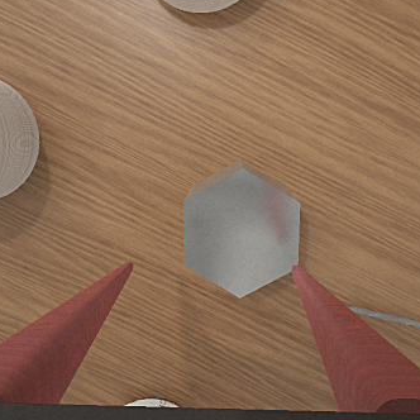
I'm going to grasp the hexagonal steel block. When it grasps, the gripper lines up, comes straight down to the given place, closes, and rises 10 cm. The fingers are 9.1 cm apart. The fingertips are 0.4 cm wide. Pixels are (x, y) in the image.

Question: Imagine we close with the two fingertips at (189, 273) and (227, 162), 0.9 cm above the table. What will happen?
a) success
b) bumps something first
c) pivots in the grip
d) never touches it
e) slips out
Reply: b
